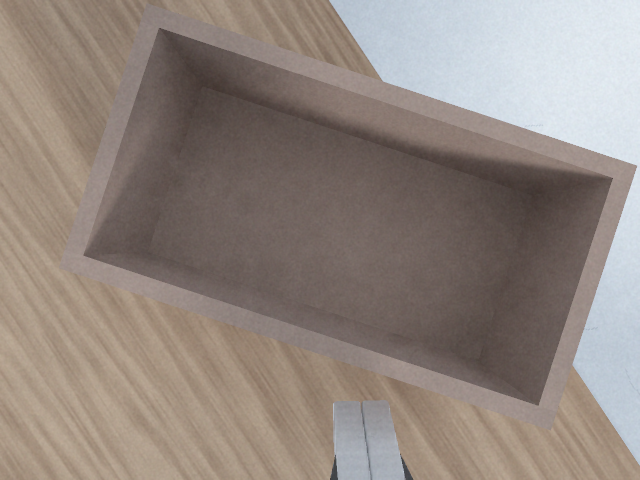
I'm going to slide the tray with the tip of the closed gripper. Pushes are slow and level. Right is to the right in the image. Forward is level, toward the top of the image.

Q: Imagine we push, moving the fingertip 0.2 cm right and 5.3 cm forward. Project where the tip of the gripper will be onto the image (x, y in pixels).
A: [369, 216]

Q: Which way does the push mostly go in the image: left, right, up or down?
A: up

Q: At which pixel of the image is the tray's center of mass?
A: [342, 221]

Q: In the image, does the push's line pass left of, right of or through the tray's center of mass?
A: Right of it

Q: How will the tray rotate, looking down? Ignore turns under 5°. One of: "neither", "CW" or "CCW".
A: CCW

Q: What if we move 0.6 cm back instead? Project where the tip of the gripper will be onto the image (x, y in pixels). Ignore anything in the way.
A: [360, 442]
